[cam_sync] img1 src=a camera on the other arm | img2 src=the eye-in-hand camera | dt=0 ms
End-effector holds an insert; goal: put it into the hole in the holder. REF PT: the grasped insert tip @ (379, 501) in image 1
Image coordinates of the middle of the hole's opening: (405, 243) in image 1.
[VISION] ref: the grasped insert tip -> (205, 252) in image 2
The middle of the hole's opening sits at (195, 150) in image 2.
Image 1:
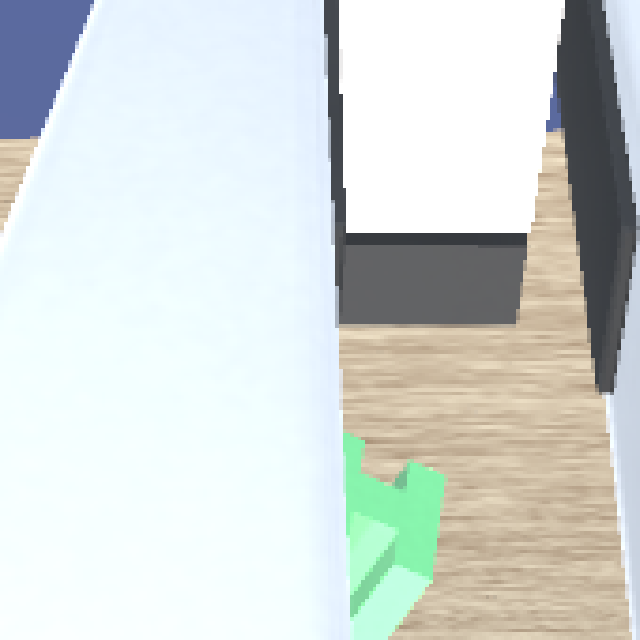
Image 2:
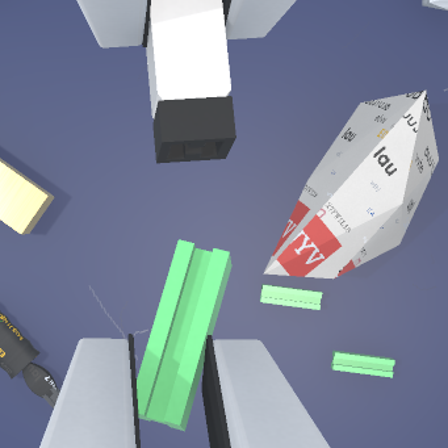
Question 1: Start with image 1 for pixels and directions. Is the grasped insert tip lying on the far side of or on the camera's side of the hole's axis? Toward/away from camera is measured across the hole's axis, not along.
camera's side
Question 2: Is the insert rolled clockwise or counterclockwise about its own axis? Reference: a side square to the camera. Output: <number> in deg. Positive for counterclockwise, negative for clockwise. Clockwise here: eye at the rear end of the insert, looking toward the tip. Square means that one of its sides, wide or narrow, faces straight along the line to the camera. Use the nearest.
-20
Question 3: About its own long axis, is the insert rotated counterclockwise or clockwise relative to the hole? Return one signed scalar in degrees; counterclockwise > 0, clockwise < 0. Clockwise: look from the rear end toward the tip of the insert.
12
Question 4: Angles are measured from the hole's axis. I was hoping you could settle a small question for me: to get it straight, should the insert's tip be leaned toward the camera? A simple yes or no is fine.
Yes
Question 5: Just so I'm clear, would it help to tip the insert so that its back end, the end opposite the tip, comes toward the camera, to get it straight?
No
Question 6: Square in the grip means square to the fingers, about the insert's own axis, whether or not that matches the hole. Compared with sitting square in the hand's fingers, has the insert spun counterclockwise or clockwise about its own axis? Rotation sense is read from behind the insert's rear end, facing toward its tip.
counterclockwise
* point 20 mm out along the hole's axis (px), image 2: (208, 287)
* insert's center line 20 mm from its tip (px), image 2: (165, 392)
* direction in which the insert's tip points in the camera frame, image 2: [0.29, -0.94, 0.20]
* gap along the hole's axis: 15.8 mm
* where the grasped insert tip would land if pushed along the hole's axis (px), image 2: (195, 142)
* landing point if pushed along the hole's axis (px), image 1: (400, 309)
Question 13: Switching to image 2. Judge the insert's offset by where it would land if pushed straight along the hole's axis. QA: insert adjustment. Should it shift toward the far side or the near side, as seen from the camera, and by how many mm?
Far side, 4.2 mm
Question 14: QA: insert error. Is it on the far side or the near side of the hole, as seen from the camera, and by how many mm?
Near side, 4.2 mm
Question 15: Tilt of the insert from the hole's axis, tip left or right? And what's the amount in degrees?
right, 21 degrees
